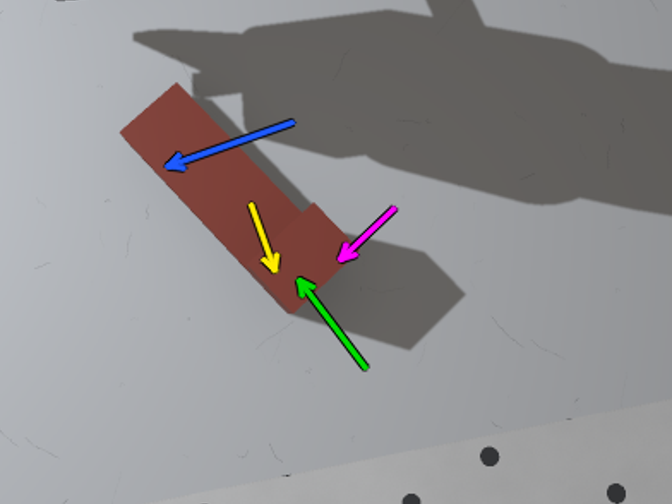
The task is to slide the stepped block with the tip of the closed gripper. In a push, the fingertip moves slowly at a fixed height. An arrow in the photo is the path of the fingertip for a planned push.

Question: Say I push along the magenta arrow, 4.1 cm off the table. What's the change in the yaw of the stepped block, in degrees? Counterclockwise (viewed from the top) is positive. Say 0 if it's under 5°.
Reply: -13
